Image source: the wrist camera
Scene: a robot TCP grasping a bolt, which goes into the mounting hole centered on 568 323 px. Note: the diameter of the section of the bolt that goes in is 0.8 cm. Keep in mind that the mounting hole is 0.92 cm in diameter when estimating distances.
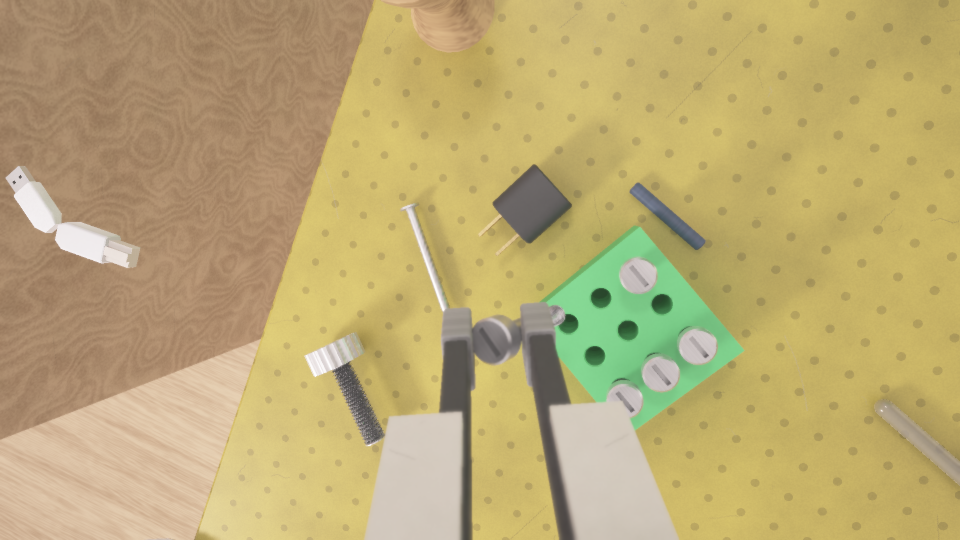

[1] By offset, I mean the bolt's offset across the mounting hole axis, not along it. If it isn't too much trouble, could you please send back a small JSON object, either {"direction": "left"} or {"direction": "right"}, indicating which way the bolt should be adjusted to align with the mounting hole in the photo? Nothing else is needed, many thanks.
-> {"direction": "right"}
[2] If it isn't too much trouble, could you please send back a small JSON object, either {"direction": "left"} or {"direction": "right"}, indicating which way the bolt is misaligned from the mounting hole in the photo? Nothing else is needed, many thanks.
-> {"direction": "left"}
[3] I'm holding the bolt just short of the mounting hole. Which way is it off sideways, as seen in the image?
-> Left.
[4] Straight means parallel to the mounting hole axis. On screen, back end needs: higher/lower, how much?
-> Higher, 2°
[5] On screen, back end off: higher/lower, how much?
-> Lower, 2°
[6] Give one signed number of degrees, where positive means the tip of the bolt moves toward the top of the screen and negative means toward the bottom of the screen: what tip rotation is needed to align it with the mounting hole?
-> -2
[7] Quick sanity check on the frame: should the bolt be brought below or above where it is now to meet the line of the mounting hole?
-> Below
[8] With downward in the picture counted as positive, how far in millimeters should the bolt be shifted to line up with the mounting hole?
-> +11 mm
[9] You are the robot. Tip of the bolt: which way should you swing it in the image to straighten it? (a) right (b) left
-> b
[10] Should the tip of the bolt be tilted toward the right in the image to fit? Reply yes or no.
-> no
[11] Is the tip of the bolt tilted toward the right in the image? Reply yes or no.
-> yes
